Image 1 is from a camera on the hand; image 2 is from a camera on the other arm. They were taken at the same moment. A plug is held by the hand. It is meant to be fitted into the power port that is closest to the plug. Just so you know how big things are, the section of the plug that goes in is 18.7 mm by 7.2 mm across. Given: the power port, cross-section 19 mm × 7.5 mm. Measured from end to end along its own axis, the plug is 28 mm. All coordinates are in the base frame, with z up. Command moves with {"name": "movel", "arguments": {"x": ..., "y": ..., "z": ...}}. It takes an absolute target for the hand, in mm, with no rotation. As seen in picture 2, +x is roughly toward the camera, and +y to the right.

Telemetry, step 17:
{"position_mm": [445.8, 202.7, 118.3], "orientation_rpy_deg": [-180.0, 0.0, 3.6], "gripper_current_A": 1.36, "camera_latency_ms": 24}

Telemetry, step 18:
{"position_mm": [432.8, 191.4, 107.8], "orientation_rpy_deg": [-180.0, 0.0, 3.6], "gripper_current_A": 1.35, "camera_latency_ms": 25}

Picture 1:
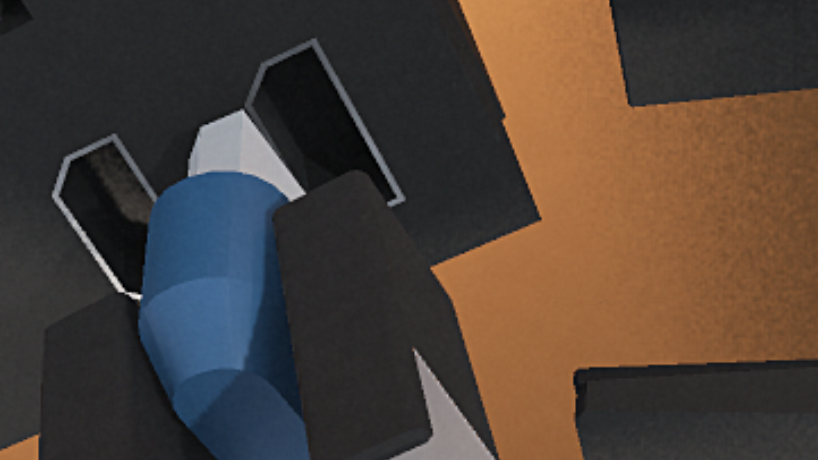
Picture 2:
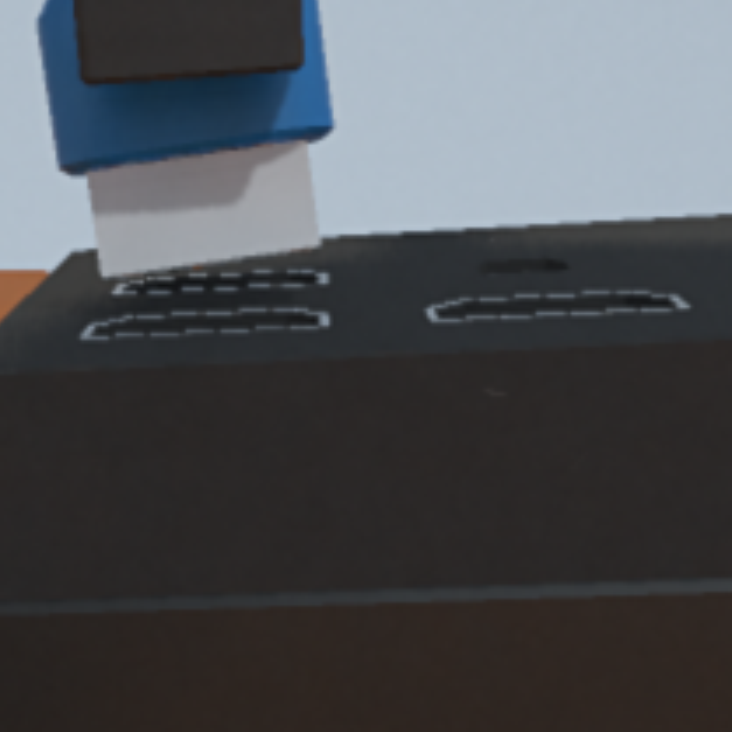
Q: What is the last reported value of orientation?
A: [-180.0, 0.0, 3.6]

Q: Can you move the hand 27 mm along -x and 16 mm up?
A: {"name": "movel", "arguments": {"x": 405.8, "y": 191.4, "z": 123.8}}
